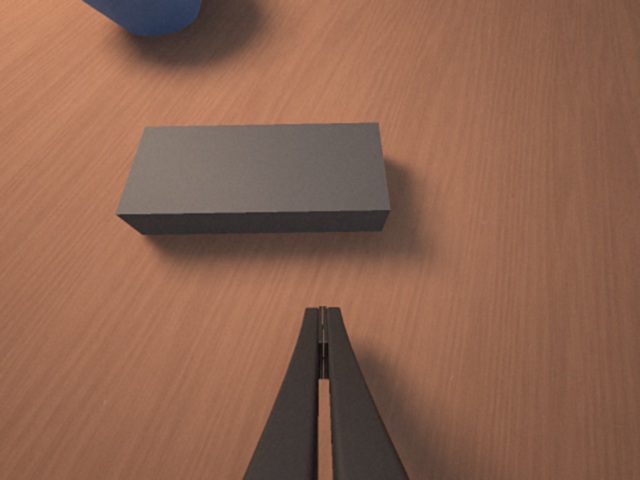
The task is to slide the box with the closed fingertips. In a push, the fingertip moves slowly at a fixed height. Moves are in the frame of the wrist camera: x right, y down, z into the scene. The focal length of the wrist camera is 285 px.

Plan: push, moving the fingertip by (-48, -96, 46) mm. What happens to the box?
It slides along with almost no turn.

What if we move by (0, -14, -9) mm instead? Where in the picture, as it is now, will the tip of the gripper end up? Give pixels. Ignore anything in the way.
(323, 294)

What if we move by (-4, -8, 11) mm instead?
(315, 299)

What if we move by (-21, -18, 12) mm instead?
(281, 279)

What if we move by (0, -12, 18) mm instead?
(322, 289)
